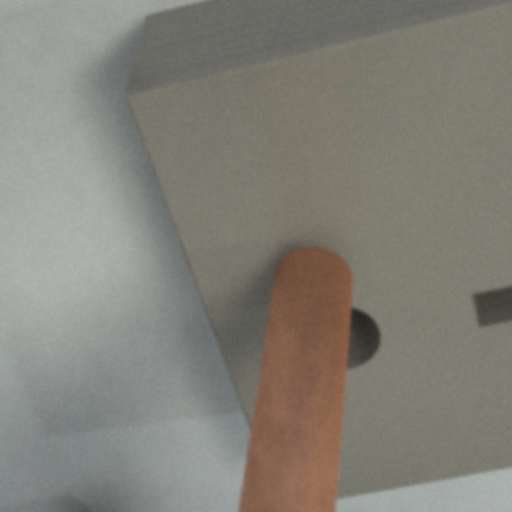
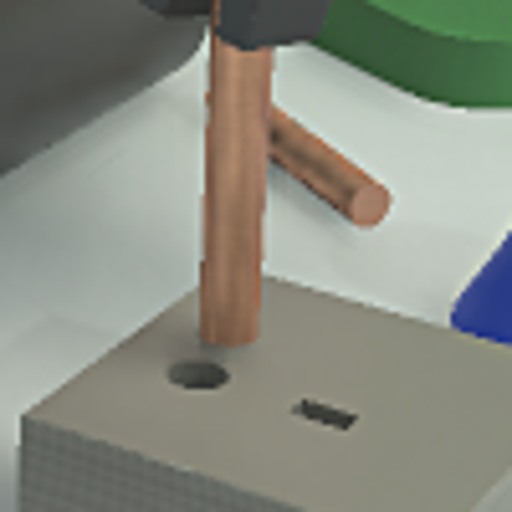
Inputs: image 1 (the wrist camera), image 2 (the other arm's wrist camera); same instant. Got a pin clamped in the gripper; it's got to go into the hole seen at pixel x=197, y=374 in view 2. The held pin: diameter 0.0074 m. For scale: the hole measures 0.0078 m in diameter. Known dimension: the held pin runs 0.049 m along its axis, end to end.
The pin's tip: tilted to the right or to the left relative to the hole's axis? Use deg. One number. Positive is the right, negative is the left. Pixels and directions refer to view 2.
2

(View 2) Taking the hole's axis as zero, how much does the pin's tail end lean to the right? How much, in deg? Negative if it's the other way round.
-2

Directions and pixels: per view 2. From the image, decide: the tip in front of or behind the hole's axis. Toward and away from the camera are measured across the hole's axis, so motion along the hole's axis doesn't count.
behind

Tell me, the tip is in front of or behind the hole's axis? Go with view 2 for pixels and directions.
behind

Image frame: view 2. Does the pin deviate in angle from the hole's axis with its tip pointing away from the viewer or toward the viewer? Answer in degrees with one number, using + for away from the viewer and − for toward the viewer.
-2

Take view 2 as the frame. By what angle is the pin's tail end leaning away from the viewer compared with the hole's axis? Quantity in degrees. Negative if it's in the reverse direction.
2
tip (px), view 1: [313, 279]
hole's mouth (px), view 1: [341, 338]
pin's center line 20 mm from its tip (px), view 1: [298, 416]
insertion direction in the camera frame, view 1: [0.04, -0.54, 0.84]
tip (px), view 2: [228, 334]
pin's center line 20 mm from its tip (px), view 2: [235, 178]
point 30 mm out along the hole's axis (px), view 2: [215, 136]
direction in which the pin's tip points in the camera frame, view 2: [-0.03, 0.83, 0.56]
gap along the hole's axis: 2 mm
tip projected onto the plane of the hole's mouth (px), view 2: [227, 347]
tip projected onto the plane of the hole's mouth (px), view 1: [314, 268]

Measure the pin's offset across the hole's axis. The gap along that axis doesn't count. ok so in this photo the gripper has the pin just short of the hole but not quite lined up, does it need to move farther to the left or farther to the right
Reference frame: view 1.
farther to the right

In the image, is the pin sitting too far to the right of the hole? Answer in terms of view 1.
No
